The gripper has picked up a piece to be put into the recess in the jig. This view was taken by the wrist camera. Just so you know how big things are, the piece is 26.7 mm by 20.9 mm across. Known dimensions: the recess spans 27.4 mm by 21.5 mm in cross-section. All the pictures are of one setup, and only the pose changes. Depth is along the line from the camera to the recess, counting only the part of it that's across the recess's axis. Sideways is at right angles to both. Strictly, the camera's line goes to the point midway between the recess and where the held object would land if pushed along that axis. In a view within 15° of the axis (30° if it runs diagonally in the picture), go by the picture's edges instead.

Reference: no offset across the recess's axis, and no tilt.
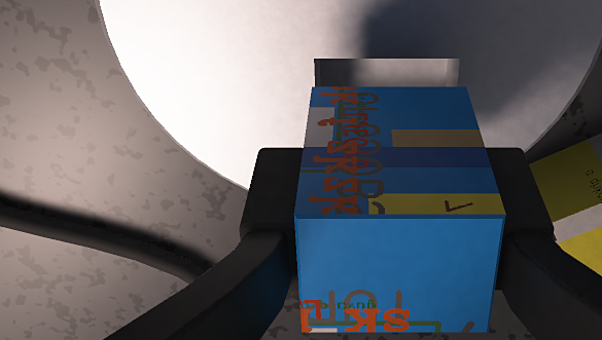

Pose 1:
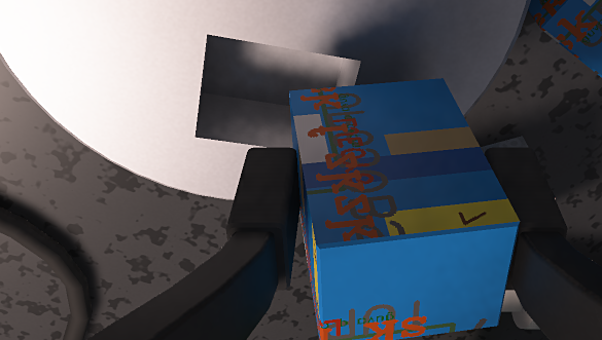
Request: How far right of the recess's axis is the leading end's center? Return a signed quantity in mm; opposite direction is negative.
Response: 16

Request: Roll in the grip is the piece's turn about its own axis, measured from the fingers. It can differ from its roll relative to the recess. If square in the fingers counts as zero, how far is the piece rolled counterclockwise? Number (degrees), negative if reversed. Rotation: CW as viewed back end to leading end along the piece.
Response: 0

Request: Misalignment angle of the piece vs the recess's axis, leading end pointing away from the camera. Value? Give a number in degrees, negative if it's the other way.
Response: -1

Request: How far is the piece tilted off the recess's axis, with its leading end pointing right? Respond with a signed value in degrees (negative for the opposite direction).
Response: -4

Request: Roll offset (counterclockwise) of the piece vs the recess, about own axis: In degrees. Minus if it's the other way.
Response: 14

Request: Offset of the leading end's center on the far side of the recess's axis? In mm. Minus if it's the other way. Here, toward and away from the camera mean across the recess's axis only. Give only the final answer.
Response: 4
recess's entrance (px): (276, 100)
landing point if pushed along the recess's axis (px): (361, 110)

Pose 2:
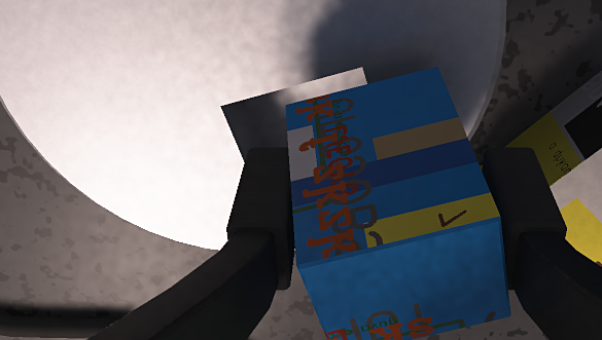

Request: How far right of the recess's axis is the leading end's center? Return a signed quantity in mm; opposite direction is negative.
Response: 12

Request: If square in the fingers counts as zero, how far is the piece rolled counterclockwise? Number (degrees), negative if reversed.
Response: 12

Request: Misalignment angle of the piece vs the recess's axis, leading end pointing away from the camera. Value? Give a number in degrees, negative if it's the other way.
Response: -9

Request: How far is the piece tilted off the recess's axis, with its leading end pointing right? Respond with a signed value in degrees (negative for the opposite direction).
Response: -7

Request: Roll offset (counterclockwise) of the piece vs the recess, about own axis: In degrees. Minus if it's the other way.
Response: -3

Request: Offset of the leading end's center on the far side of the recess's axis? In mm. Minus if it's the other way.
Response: -4
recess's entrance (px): (308, 137)
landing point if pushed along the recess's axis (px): (372, 118)

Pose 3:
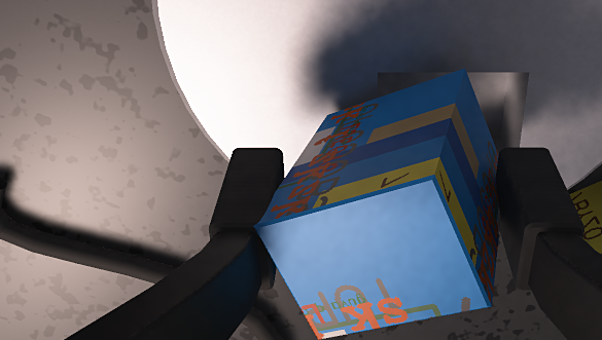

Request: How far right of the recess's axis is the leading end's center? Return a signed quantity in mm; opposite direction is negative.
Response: -7

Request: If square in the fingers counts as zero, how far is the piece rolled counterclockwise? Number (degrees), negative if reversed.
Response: 25

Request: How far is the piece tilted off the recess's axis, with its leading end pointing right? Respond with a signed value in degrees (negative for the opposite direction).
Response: 13

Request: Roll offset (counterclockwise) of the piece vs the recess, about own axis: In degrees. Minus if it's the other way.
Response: 25
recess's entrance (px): (449, 126)
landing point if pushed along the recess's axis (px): (413, 130)

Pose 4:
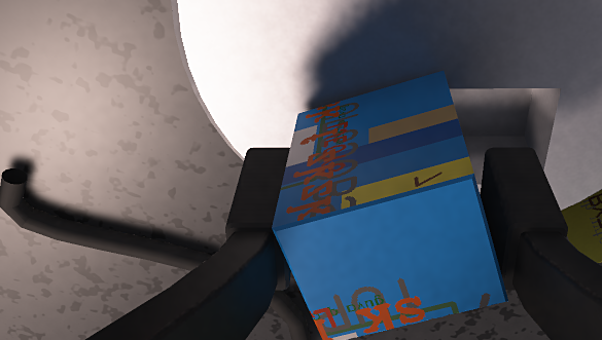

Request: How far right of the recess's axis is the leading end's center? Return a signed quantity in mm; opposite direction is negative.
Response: -16

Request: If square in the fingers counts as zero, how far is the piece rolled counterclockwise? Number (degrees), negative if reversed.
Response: 18

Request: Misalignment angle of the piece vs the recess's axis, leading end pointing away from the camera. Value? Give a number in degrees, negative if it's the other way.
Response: 9

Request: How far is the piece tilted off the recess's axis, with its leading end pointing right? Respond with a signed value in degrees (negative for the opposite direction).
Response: -1

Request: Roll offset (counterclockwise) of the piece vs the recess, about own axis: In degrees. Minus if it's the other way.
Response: 18

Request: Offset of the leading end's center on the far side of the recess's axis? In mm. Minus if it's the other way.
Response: -4
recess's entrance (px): (477, 138)
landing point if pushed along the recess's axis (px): (386, 135)

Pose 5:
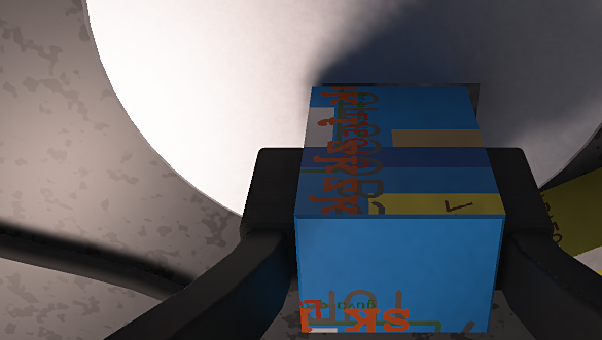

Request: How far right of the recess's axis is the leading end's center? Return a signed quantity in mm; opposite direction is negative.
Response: -2

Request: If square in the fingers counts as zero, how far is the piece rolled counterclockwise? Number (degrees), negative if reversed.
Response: 0

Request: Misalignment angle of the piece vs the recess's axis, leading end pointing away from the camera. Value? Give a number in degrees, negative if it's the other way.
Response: 0

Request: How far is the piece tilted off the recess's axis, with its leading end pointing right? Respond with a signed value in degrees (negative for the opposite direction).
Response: 0

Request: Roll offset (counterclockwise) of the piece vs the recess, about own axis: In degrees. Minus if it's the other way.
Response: 0
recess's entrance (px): (399, 137)
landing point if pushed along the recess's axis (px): (387, 137)

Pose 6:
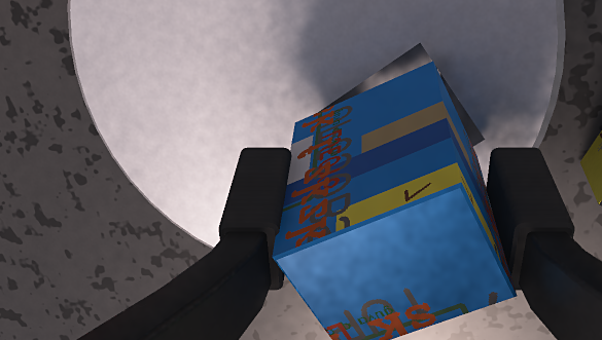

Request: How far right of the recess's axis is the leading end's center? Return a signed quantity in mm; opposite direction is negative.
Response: 0

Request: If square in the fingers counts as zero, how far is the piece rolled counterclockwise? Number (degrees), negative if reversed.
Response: 26

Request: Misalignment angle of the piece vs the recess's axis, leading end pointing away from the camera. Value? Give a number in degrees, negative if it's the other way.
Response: -8

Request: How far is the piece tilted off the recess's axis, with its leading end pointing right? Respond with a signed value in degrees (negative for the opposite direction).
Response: -13

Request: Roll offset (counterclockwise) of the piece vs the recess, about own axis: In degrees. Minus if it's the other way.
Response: -10

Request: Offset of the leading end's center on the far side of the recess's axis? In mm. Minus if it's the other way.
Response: 0
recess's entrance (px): (391, 131)
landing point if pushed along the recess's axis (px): (390, 131)

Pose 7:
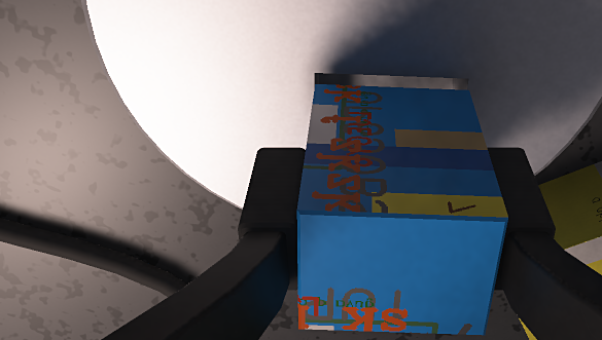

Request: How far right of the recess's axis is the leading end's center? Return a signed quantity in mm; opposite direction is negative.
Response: 0

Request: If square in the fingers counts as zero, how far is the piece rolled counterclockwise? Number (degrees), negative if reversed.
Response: -2

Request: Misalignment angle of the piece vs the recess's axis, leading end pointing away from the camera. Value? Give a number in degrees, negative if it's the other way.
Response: 0

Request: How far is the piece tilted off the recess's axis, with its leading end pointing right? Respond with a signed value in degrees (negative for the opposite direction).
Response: 0

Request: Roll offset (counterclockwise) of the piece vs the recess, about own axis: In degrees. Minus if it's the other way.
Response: 0

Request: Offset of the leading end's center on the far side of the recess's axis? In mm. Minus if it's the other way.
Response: 0
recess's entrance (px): (387, 129)
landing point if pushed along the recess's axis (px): (387, 130)
